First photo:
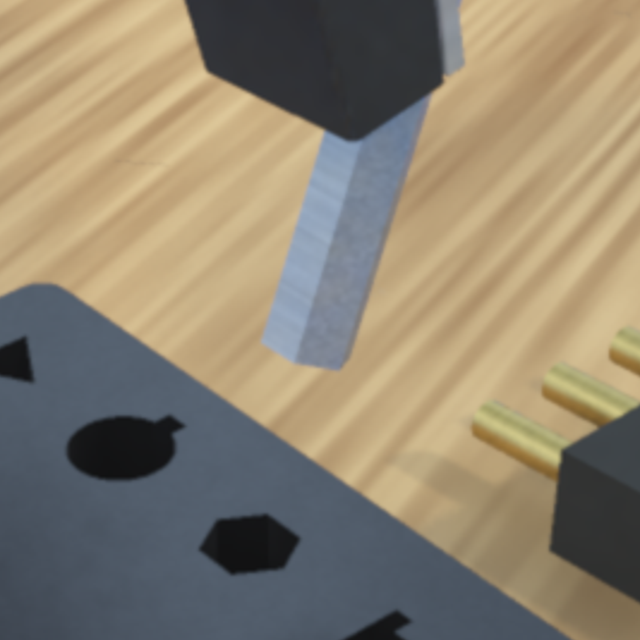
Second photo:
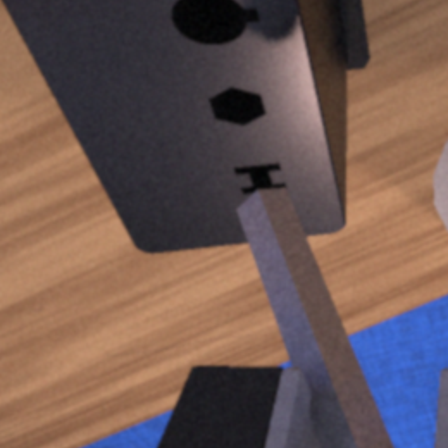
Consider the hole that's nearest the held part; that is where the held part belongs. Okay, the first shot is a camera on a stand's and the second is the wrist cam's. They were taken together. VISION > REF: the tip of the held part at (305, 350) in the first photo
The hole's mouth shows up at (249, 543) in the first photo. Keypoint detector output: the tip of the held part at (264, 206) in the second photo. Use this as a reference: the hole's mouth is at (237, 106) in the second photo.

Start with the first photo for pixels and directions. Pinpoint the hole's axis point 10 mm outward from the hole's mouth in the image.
(248, 439)

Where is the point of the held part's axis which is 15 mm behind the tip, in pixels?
(361, 166)

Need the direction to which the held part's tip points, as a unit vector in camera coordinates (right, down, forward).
[-0.26, 0.92, 0.30]

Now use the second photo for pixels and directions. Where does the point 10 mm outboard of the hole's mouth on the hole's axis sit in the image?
(229, 163)

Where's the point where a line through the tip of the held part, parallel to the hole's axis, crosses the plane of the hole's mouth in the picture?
(274, 108)

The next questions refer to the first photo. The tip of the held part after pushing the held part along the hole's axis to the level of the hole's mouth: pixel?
(306, 525)

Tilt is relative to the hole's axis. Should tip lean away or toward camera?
away

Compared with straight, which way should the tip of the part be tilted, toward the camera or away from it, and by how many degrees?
Away from the camera, 13°

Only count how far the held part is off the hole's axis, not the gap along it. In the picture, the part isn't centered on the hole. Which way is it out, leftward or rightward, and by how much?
Rightward, 4 mm

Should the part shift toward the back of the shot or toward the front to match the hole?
Toward the front

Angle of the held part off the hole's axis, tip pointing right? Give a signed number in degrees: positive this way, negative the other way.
-16

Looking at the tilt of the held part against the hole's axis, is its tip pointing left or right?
Left

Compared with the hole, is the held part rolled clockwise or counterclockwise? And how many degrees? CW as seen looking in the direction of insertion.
Counterclockwise, 3°

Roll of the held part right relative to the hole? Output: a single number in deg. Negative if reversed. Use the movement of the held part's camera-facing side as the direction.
+3

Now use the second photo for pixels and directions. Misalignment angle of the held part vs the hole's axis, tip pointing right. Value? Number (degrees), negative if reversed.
-20

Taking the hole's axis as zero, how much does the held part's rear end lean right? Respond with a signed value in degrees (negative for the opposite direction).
+20
